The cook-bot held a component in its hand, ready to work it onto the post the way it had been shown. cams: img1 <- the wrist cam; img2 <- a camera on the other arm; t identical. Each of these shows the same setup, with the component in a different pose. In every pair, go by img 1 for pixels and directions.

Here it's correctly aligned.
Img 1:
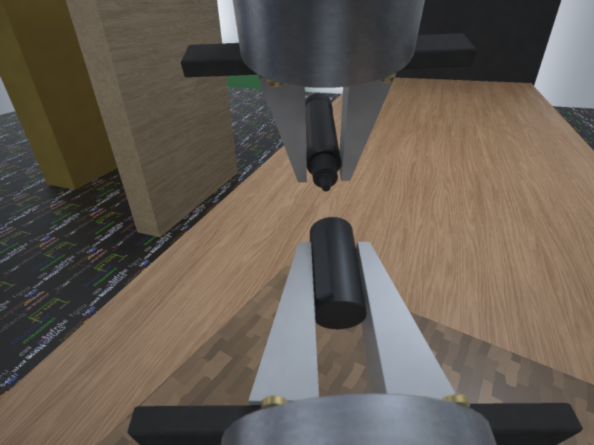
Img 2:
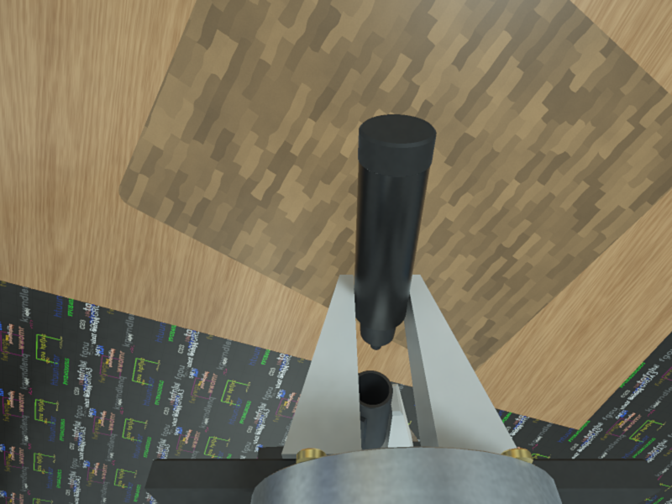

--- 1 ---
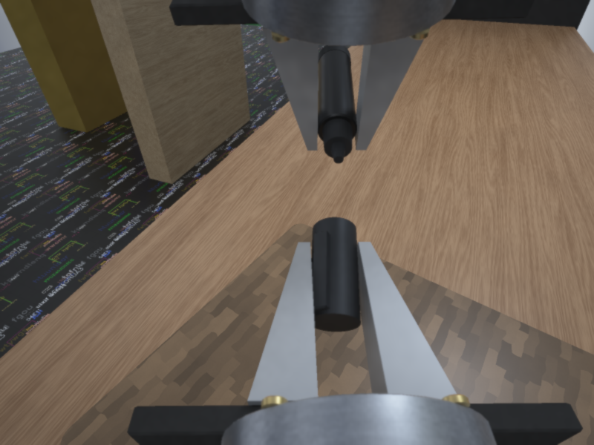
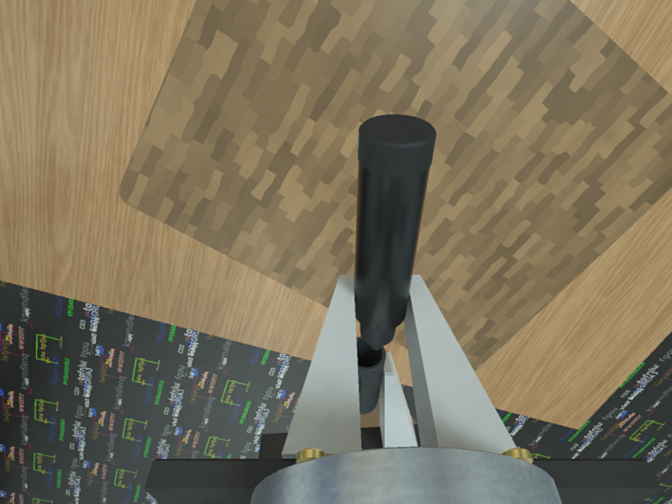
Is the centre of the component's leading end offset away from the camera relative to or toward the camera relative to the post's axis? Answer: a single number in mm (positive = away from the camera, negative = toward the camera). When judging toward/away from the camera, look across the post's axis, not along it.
13.1
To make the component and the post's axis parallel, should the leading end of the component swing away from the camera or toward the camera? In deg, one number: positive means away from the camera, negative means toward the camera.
2
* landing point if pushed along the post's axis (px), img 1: (333, 185)
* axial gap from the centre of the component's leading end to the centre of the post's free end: 22.0 mm

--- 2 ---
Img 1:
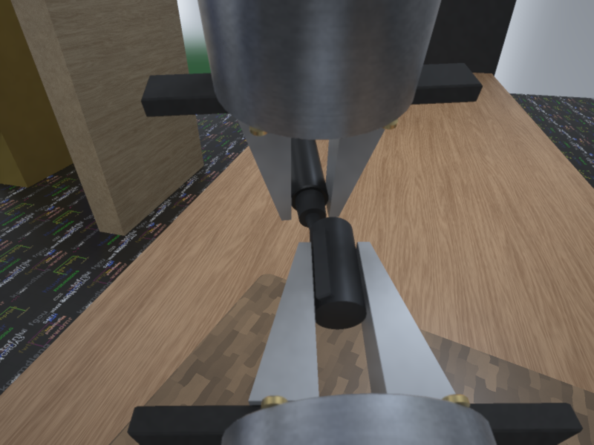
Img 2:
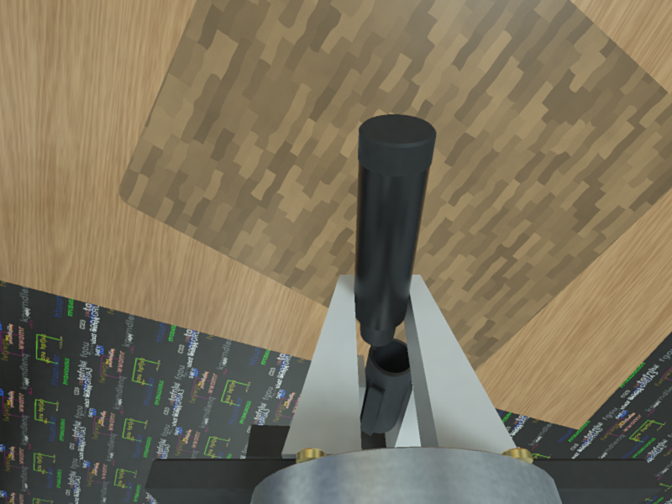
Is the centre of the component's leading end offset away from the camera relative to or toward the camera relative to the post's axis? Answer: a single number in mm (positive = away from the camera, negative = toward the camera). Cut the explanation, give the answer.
-1.0
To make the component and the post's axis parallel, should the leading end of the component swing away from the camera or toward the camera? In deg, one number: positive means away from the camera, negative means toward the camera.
-3
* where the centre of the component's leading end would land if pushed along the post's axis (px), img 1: (329, 226)
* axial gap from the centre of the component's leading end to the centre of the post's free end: 2.8 mm

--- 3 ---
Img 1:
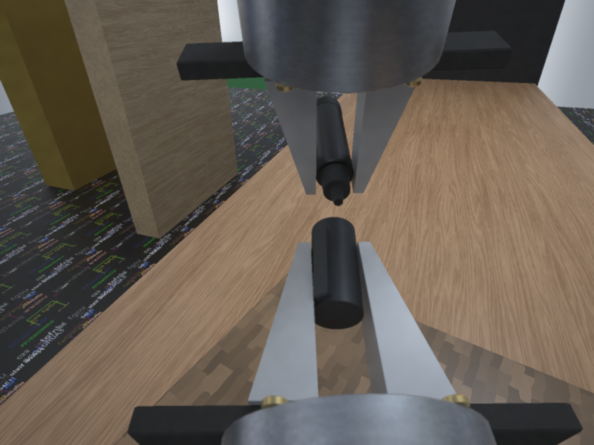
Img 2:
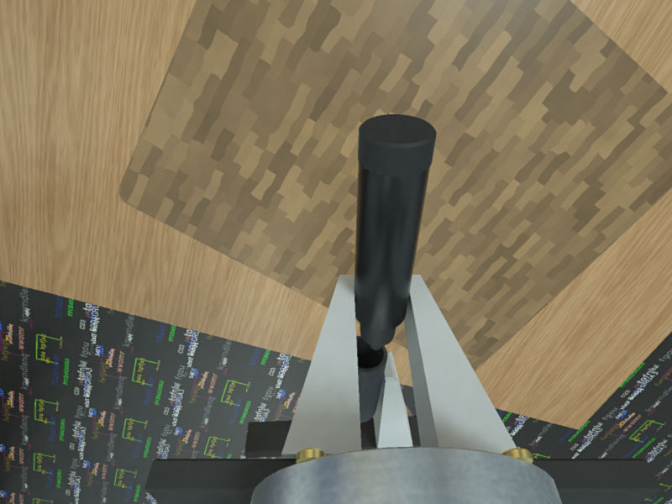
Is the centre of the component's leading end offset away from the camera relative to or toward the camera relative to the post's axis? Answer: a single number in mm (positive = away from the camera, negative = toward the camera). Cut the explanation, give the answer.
4.6
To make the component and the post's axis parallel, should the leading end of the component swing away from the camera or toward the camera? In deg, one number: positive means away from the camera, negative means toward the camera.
-1
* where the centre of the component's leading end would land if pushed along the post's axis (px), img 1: (331, 212)
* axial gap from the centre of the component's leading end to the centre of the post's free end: 10.6 mm

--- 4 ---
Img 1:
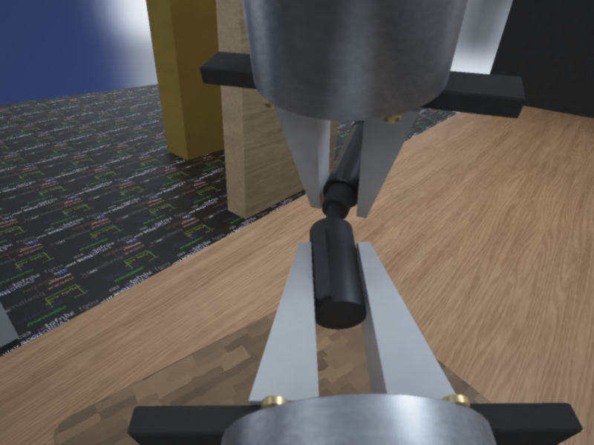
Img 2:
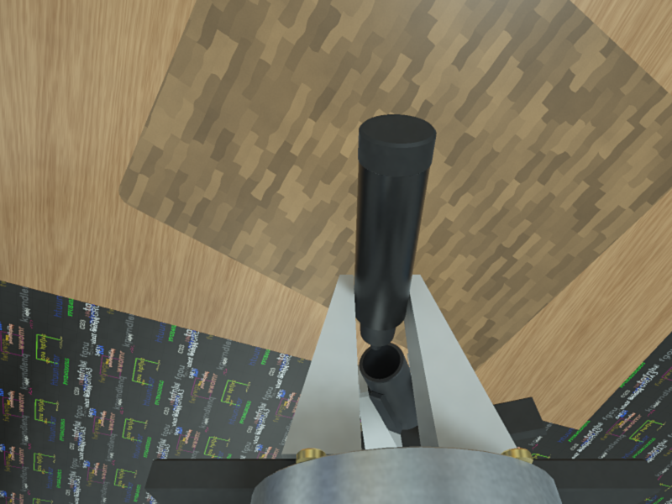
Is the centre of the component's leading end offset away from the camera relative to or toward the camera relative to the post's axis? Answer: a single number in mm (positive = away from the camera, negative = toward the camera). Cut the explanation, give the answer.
-1.7
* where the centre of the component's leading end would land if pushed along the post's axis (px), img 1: (335, 219)
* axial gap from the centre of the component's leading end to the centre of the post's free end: 6.8 mm
